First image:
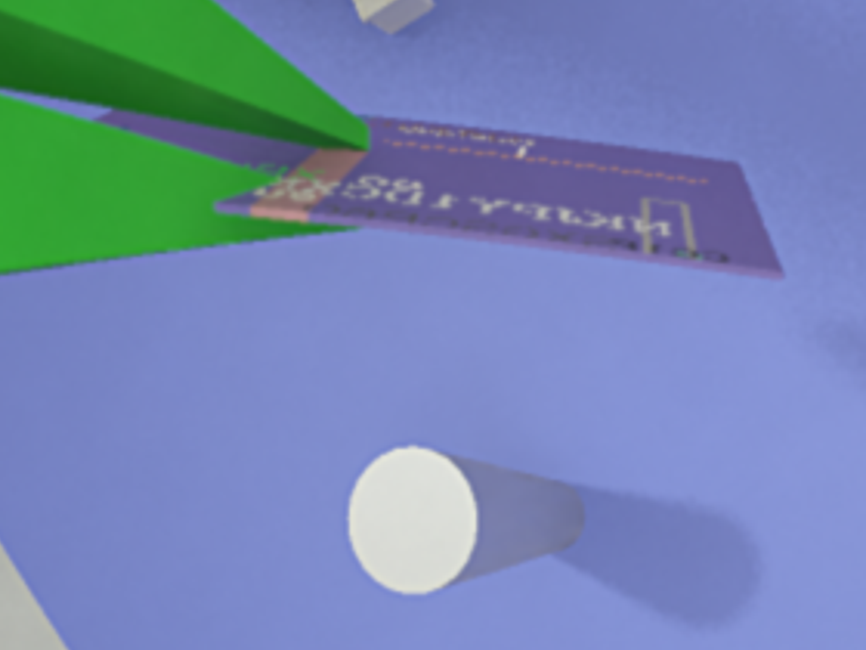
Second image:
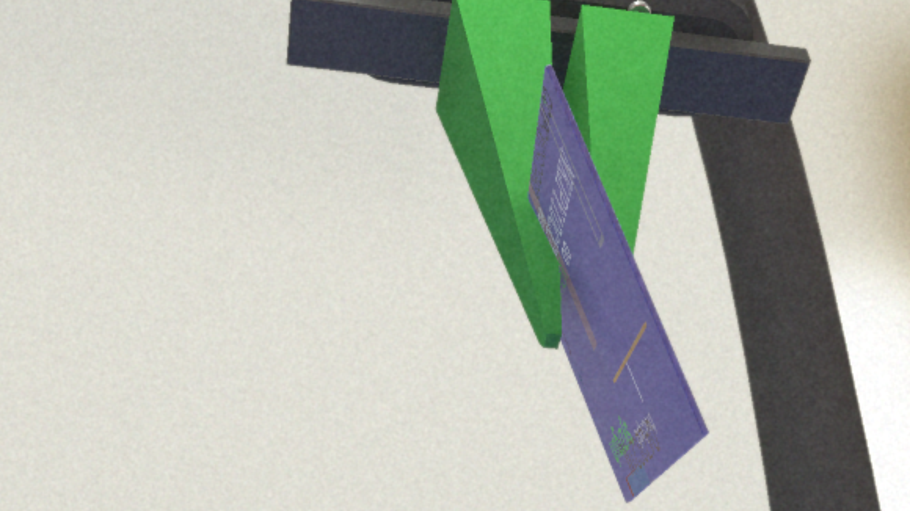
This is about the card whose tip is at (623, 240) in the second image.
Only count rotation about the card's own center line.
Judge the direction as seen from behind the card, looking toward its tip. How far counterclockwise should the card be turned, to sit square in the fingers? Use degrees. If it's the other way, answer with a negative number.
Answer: 24
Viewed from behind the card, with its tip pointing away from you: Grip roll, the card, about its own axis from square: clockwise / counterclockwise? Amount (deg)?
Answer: 24 degrees clockwise
